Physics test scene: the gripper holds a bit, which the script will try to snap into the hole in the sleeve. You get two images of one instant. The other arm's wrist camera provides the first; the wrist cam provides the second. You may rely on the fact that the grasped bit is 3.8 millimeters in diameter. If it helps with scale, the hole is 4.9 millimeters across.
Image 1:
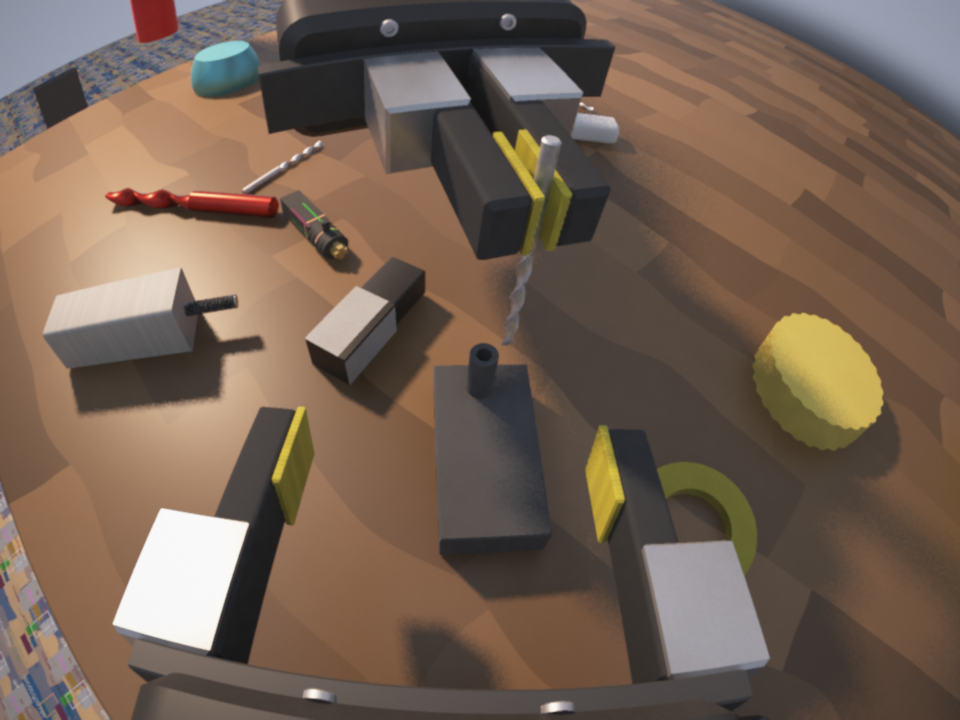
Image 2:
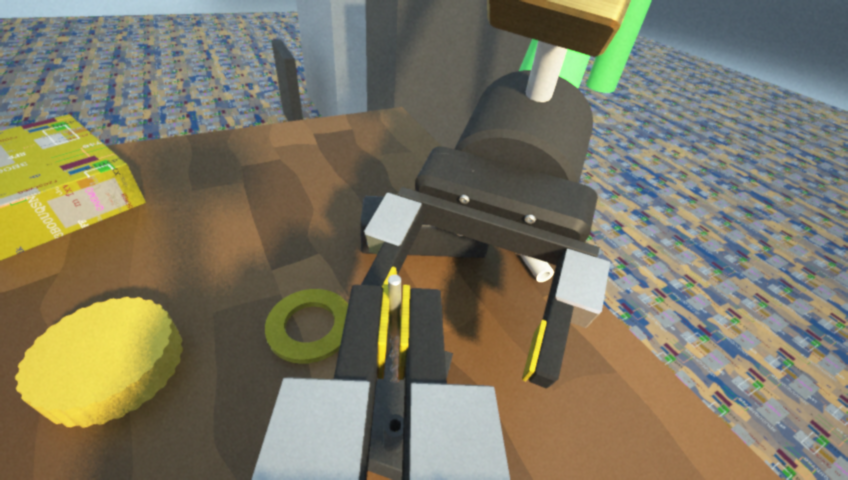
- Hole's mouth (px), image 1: [484, 354]
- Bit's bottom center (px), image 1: [507, 342]
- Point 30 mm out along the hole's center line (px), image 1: [493, 283]
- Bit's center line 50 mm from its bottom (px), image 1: [542, 182]
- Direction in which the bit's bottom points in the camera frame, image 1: [-0.12, 0.62, 0.77]
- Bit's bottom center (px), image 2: [394, 380]
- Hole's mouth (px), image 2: [394, 425]
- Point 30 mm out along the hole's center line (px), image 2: [397, 389]
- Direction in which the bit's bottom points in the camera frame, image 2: [-0.05, 0.73, 0.68]
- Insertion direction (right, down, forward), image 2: [-0.09, 0.74, 0.67]
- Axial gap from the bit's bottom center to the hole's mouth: 17 mm
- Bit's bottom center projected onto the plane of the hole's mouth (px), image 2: [393, 400]
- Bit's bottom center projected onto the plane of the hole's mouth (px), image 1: [500, 379]
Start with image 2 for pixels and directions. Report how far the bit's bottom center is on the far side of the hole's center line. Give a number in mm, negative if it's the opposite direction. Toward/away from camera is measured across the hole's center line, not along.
+10
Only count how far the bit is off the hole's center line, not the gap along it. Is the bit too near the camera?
No
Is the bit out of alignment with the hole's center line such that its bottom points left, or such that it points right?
Right
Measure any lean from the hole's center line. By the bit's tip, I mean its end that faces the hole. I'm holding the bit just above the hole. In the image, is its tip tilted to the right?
Yes
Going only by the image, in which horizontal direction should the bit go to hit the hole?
Rightward
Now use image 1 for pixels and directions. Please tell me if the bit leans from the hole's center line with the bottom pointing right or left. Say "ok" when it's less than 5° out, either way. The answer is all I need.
ok
